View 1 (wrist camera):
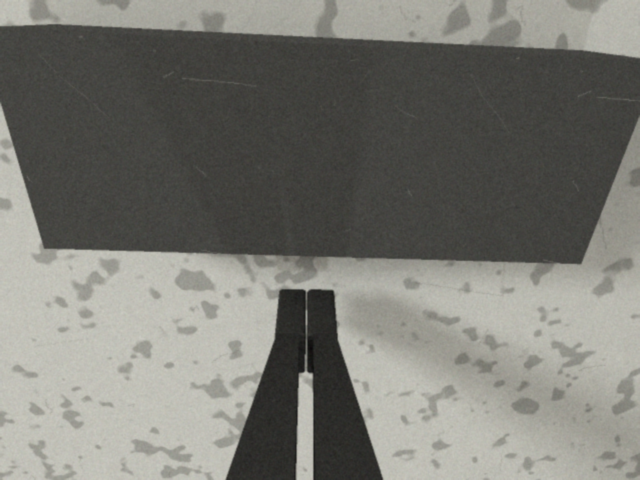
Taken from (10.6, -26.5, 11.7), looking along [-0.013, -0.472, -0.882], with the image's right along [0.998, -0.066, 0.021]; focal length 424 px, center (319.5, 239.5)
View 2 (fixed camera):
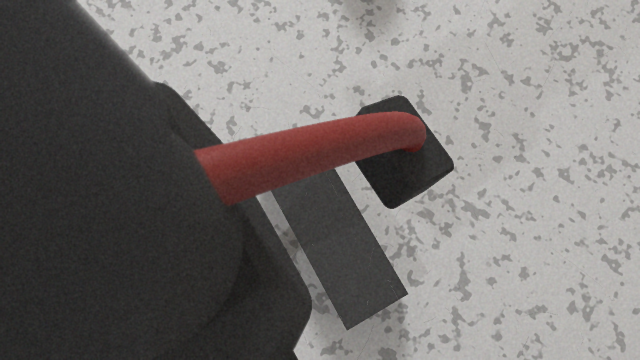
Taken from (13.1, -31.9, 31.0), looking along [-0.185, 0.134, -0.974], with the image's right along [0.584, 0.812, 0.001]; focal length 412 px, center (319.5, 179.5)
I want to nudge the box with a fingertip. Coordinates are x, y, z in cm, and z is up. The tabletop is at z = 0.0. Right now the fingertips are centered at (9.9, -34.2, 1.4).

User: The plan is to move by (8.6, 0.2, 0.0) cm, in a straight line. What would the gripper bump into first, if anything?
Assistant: Nothing

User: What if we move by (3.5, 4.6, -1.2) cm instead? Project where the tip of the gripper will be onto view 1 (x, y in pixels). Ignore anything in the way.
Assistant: (421, 136)

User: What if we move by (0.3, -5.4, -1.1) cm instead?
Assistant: (326, 401)

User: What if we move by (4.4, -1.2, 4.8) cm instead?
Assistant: (514, 476)

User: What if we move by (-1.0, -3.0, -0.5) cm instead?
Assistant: (285, 369)
